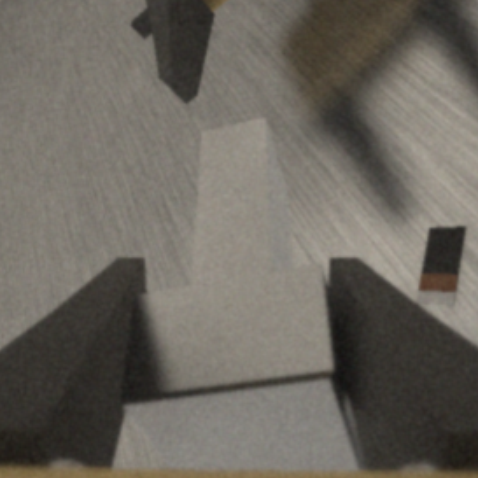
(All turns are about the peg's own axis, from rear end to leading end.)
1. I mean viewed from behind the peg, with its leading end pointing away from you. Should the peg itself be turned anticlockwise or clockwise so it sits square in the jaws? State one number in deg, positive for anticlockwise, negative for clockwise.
-15
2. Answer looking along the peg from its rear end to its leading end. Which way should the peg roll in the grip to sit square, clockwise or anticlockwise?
Clockwise
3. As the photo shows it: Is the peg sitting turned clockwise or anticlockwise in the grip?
Anticlockwise
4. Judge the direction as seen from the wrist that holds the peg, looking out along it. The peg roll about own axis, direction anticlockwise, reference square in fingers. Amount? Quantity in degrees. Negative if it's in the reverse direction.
+15
